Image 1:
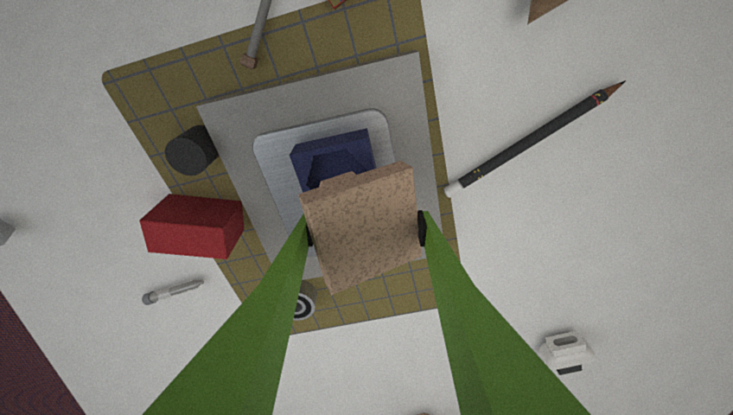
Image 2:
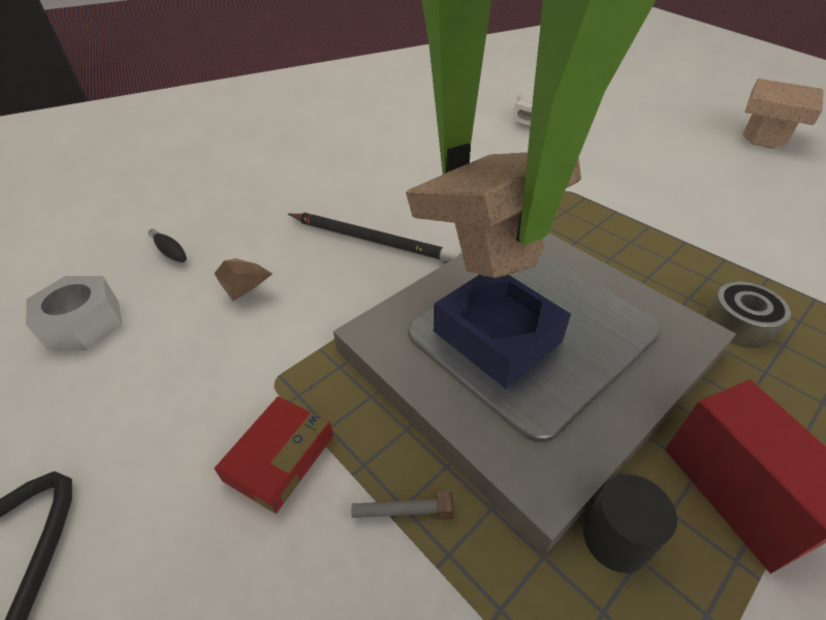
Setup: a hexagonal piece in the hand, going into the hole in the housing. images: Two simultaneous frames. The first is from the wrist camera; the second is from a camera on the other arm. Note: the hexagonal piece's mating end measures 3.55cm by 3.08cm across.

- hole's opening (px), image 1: (337, 178)
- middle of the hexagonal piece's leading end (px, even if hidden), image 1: (341, 200)
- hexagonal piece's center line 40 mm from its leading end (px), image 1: (371, 234)
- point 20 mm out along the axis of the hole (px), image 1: (334, 193)
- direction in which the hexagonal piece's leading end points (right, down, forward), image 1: [-0.40, -0.40, 0.83]
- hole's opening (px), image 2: (501, 308)
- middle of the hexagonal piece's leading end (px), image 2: (505, 261)
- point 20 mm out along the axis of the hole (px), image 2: (506, 276)
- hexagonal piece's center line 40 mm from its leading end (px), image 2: (487, 171)
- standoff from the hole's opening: 24.4 mm
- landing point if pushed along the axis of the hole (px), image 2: (499, 301)
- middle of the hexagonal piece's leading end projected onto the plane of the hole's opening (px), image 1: (344, 181)
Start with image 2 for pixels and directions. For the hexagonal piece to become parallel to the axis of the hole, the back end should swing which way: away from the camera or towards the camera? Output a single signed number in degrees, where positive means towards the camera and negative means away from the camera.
15
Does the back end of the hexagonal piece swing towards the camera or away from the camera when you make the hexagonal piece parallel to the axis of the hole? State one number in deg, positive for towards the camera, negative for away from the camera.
15
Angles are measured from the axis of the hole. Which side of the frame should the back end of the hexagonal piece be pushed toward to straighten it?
Right
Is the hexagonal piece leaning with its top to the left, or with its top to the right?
Top to the left
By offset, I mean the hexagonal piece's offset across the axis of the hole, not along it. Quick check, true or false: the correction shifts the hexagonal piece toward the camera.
True
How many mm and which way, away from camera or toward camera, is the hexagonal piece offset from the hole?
4.4 mm away from the camera.
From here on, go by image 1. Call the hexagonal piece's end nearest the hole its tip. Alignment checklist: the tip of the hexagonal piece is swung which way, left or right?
left
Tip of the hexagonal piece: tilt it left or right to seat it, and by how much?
Right by 22°
